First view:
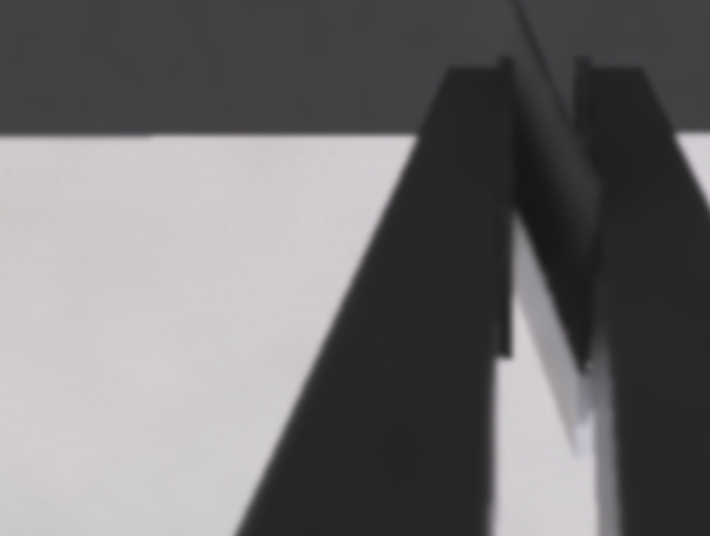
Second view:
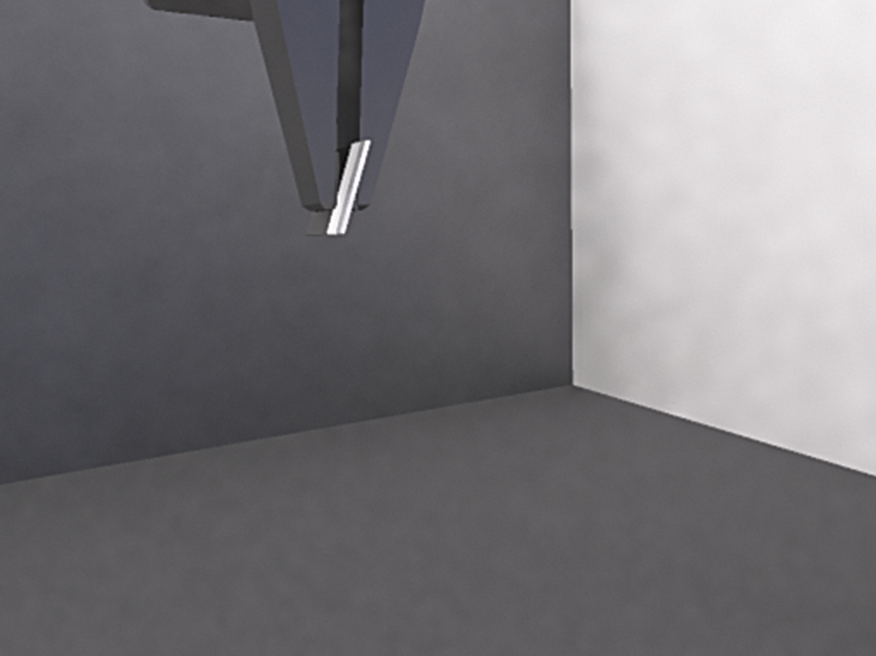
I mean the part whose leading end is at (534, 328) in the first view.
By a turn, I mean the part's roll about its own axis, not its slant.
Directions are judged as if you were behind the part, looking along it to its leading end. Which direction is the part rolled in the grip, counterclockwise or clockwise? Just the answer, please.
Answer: counterclockwise
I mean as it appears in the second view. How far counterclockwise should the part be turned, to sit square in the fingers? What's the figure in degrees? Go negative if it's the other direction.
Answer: +16
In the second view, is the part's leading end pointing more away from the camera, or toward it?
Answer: toward
